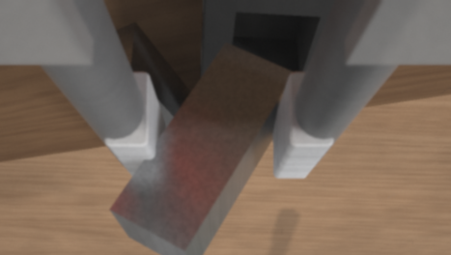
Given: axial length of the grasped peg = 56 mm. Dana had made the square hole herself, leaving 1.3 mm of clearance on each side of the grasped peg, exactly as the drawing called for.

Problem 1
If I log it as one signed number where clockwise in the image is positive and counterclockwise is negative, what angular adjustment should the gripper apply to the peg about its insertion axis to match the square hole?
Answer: 4°
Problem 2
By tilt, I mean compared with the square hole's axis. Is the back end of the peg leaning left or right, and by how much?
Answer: Left, 30°
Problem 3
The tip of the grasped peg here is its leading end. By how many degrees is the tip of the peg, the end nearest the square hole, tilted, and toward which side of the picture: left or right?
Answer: 30° to the right
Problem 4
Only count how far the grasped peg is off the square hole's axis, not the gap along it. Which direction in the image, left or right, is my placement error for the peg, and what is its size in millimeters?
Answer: Left, 5 mm
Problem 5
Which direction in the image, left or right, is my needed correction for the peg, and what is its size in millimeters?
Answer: Right, 5 mm
